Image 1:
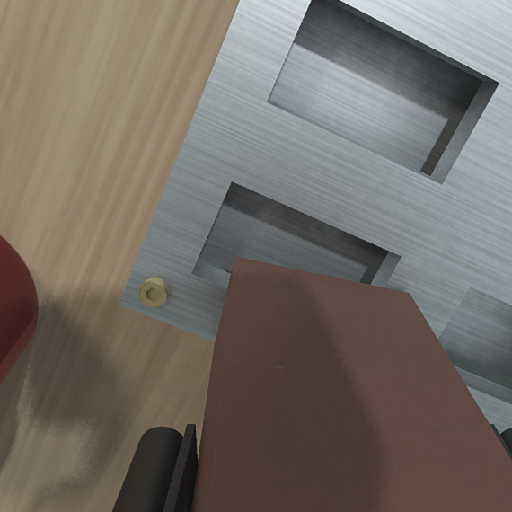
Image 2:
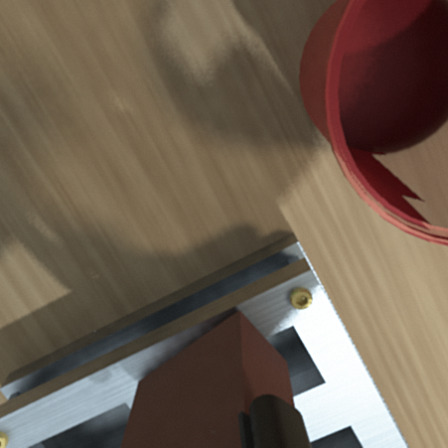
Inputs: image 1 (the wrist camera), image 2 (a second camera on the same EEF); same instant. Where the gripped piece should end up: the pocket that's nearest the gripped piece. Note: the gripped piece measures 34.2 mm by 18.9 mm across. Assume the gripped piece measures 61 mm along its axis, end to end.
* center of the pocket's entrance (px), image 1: (296, 265)
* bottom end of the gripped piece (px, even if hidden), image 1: (310, 316)
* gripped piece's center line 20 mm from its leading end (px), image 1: (322, 376)
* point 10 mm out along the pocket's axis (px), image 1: (298, 286)
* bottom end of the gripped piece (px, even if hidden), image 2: (211, 369)
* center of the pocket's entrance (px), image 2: (250, 381)
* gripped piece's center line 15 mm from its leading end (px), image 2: (209, 412)
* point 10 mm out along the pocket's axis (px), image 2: (253, 408)
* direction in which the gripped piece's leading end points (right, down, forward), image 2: [0.06, -0.29, 0.96]
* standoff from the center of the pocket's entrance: 0.7 mm
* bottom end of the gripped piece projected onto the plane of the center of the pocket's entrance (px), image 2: (211, 368)
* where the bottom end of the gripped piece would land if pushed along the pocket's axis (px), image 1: (310, 315)

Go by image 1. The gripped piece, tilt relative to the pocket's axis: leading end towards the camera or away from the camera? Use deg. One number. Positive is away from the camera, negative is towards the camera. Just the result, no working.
-1

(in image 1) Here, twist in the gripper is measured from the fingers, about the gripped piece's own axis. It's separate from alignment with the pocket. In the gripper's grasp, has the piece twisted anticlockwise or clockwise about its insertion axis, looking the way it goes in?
Clockwise

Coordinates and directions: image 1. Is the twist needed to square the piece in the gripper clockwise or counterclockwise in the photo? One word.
counterclockwise

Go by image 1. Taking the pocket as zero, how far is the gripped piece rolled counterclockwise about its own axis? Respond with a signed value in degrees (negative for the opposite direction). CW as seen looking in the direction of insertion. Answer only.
11

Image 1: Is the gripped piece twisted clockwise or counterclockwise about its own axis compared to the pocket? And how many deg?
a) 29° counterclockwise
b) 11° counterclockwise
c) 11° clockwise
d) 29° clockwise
b

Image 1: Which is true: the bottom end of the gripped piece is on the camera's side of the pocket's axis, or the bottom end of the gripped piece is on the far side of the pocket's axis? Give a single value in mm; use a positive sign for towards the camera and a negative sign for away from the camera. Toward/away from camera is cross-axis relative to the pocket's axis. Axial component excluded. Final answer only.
-10.9

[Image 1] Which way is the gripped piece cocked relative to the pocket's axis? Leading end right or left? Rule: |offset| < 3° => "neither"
neither

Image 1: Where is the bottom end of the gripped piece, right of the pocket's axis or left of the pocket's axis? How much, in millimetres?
1.4 mm right

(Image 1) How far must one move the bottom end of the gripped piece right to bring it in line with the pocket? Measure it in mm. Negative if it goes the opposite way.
-1.4
